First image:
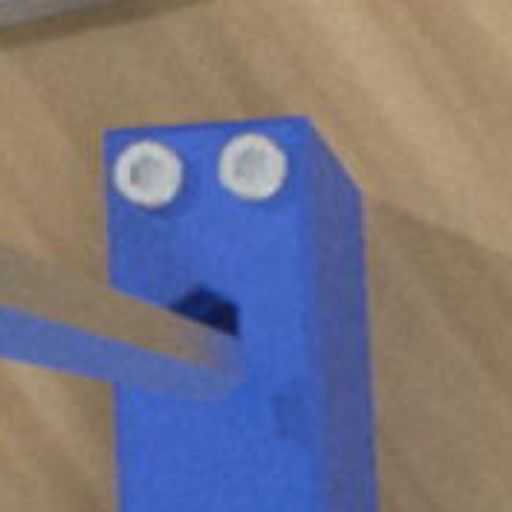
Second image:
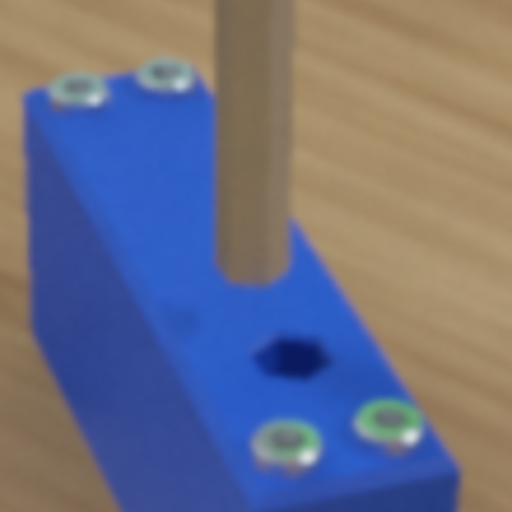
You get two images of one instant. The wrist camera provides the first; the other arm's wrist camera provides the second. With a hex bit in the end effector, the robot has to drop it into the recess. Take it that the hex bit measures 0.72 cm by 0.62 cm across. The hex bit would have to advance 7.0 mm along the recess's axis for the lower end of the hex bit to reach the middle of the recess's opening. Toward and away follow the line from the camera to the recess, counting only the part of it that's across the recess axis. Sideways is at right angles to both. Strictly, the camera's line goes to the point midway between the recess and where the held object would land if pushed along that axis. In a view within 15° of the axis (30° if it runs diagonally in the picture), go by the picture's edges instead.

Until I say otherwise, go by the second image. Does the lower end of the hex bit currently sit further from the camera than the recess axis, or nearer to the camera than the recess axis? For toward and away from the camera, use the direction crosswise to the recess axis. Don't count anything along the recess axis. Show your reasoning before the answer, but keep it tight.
The second image: tip at (251, 272), recess at (291, 355)
The first image: tip at (210, 364), recess at (202, 326)
Let g be the gap along the axis, d the offset away from the second image's camera, and s the offset to the right in the second image
s ≈ -4.0 mm
In the second image it looks 7.7 mm out along the axis: 0.82 g + 0.58 d + 0.01 s = 7.7
In the first image it looks 2.7 mm across the axis (down is positive): 0.98 d + 0.19 s = 2.7
Solving: g = 6.9 mm, d = 3.5 mm
=> further

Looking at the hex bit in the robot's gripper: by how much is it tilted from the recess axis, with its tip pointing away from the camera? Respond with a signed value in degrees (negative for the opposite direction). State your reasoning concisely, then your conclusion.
If it were straight, the hex bit would be seen about 56° from end-on
It's seen about 58° from end-on
Its back end leans 58 - 56 = 2° further from the camera, so its tip points nearer to the camera
=> -2

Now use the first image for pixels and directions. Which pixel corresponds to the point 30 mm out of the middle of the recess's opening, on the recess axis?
(92, 267)

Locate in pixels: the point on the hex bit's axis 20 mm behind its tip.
(141, 343)

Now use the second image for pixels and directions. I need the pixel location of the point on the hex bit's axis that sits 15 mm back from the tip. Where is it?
(253, 130)

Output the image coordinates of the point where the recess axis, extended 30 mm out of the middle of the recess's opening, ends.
(302, 75)

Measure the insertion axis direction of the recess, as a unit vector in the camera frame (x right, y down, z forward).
[0.01, 0.75, 0.67]

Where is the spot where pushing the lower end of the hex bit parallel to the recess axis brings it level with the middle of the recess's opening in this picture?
(250, 332)

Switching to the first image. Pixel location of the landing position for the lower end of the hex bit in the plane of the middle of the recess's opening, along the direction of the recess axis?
(230, 373)

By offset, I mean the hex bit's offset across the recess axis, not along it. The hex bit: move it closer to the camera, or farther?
Farther

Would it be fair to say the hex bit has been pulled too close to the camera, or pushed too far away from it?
pulled
